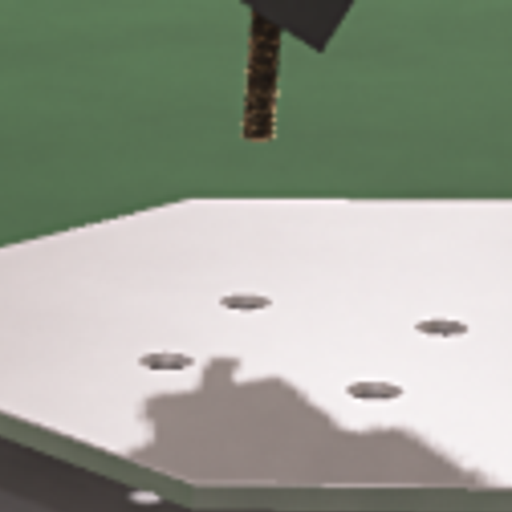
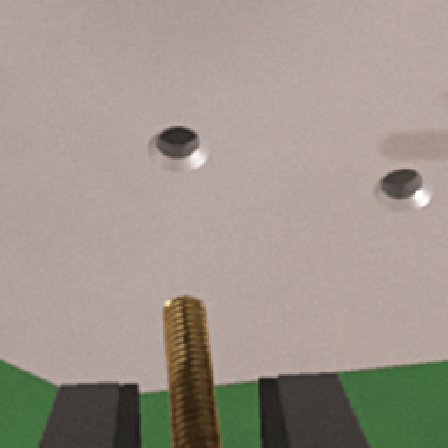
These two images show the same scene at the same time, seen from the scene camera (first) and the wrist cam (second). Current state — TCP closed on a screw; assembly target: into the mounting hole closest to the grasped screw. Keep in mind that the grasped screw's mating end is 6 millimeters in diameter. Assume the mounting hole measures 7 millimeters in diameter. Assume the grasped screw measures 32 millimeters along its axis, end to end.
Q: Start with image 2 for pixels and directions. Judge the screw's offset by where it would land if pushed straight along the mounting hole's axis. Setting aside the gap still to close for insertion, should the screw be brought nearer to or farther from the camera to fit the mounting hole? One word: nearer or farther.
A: farther
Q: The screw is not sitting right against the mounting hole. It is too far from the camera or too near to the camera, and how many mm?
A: Too near to the camera, by 1 mm.
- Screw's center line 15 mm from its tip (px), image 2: (193, 411)
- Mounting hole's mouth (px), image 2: (178, 149)
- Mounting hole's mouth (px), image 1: (245, 302)
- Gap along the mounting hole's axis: 30 mm
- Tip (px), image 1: (257, 137)
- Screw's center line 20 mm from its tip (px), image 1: (266, 22)
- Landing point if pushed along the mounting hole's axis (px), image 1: (249, 302)
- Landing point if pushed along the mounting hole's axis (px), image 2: (178, 146)
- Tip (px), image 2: (184, 309)
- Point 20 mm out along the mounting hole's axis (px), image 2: (181, 252)
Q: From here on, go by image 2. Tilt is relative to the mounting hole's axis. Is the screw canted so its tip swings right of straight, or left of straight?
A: Left
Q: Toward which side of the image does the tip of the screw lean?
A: Left
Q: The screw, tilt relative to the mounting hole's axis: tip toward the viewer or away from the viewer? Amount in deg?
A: Away, 2°
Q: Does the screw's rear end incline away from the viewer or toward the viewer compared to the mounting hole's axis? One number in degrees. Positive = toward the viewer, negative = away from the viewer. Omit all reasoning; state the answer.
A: +2
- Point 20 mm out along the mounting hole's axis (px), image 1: (250, 193)
